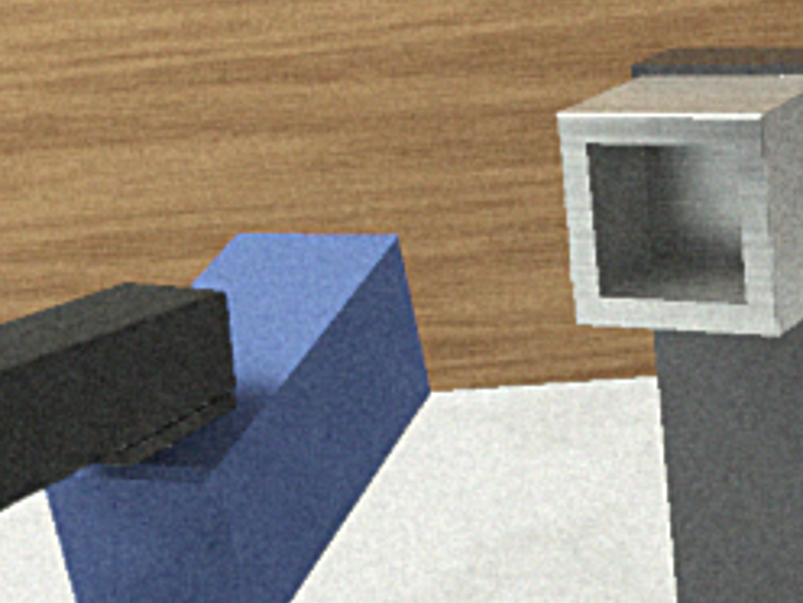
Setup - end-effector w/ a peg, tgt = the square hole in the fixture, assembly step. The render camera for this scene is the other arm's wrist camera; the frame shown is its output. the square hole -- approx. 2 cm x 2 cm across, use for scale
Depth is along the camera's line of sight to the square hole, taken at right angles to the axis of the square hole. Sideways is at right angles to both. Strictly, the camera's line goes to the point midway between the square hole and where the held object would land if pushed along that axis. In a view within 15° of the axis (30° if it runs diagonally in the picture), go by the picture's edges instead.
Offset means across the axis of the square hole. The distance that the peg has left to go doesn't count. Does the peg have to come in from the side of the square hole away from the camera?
Yes

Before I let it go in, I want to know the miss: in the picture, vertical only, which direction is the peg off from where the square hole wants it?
Up

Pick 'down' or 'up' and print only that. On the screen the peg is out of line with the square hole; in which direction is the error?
up

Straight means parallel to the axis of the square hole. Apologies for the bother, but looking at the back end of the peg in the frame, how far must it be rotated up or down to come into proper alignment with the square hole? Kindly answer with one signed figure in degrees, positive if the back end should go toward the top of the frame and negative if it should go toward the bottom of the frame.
+15.2°

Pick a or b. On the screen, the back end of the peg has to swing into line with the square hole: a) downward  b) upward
b
